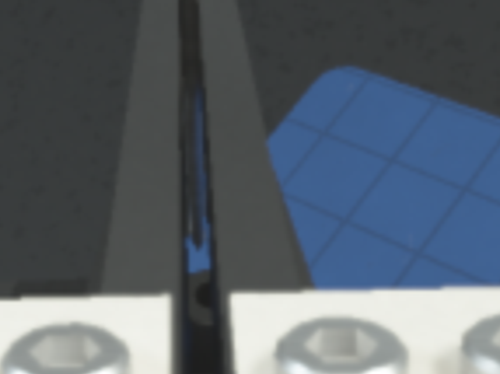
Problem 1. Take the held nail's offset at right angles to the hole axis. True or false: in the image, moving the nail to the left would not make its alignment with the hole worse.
False

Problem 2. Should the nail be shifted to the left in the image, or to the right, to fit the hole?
It should be shifted to the right.

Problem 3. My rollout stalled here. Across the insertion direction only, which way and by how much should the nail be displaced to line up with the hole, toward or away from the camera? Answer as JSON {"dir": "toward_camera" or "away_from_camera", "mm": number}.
{"dir": "toward_camera", "mm": 3}

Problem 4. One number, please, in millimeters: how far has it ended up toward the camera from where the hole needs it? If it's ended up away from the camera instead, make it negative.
-3 mm
